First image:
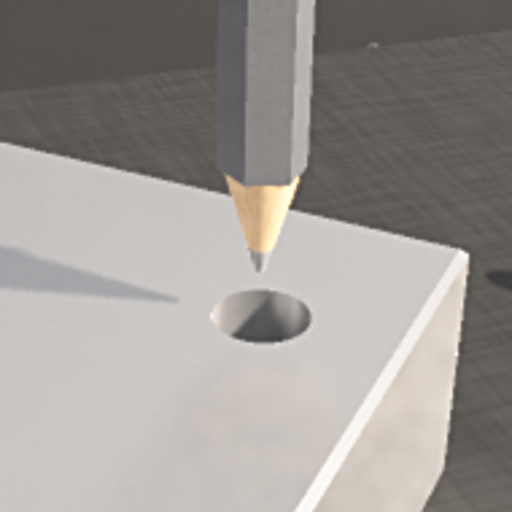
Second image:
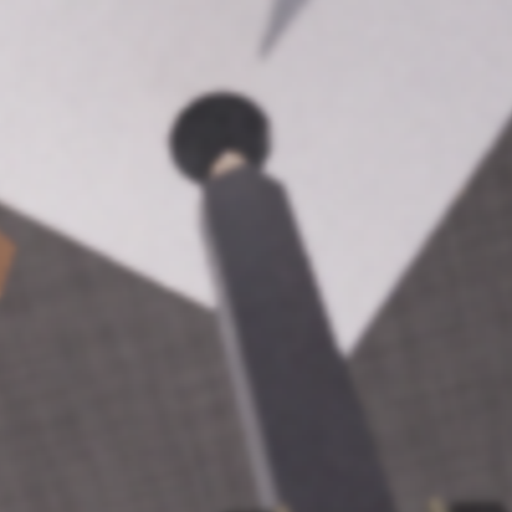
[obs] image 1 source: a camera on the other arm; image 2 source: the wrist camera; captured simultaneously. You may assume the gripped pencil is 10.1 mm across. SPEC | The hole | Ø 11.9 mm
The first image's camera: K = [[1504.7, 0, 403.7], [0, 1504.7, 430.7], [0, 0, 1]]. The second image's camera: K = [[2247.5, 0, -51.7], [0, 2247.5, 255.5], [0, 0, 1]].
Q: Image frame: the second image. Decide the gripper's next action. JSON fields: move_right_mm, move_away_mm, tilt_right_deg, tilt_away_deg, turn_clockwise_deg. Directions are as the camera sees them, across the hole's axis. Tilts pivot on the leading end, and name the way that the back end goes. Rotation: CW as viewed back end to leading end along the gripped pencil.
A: {"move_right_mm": -0.2, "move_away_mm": 0.4, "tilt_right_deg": 0, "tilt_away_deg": 0, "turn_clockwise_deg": 0}
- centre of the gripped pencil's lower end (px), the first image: (259, 270)
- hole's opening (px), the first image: (262, 315)
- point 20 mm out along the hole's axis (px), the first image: (266, 163)
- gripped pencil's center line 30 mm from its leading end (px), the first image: (266, 22)
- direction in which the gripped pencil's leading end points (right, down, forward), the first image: [-0.08, 0.80, 0.60]
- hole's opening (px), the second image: (221, 141)
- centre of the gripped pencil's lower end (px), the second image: (227, 158)
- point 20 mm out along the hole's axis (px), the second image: (241, 211)
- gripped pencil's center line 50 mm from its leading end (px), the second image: (287, 368)
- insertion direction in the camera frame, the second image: [0.01, -0.40, 0.91]
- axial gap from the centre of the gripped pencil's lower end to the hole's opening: 6.2 mm
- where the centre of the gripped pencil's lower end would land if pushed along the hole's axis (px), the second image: (221, 137)
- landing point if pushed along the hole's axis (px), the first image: (258, 315)
